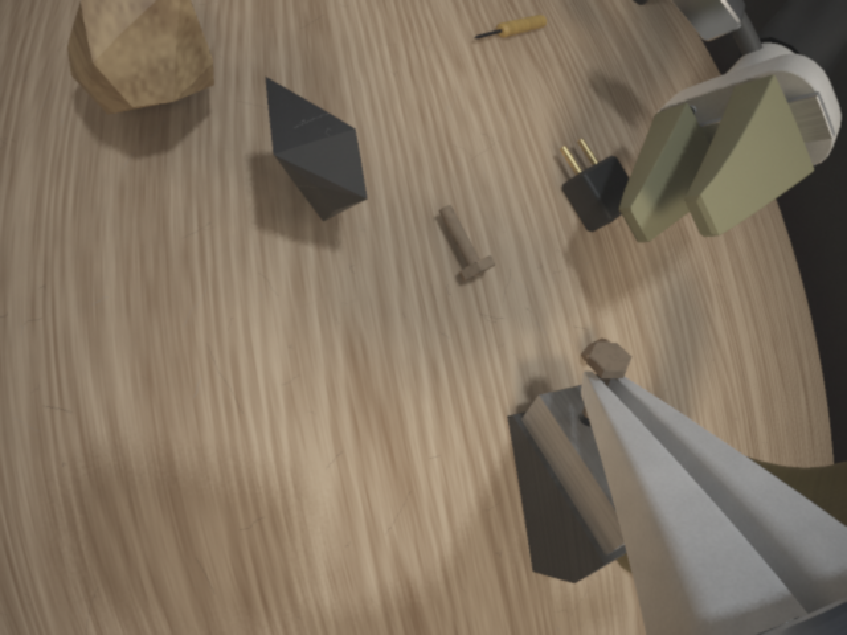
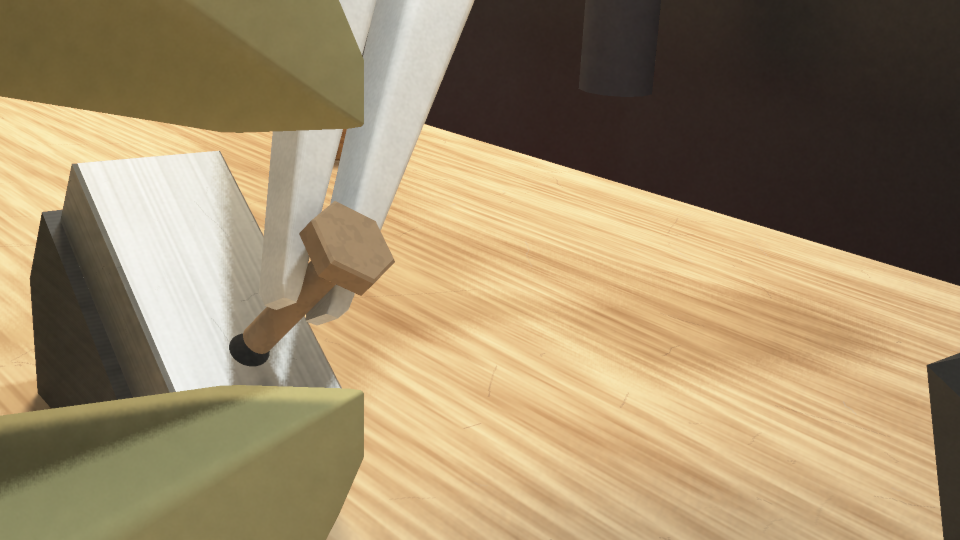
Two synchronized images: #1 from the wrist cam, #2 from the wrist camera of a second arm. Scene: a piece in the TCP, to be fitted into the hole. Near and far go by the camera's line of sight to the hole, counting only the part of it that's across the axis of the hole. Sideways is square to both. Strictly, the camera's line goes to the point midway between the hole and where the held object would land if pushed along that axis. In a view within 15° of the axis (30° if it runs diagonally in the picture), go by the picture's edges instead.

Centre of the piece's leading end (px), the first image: (589, 412)
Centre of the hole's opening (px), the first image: (586, 418)
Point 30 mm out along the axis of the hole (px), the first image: (629, 365)
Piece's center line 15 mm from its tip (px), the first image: (599, 385)
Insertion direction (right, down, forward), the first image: [-0.28, 0.73, 0.62]
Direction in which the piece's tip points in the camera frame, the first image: [0.00, 0.77, 0.64]
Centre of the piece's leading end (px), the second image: (257, 339)
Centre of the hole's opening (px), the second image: (249, 349)
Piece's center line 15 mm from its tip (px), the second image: (304, 292)
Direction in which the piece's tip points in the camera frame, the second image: [-0.62, 0.55, 0.56]
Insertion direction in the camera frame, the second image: [-0.38, 0.64, 0.67]
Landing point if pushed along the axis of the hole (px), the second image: (252, 351)
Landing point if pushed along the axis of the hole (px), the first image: (585, 418)
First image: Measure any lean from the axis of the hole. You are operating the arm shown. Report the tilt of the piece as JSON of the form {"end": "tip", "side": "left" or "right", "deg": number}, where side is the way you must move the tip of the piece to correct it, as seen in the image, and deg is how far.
{"end": "tip", "side": "left", "deg": 12}
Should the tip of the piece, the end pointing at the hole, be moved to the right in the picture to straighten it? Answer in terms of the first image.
No
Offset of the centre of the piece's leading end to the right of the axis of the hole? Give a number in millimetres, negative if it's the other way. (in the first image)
-0.6
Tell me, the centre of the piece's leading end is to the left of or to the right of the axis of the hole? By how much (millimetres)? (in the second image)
0.6 mm right
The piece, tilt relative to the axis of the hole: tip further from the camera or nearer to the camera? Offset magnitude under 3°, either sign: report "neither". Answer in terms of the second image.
Nearer
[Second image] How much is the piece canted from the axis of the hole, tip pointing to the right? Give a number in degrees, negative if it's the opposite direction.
-16
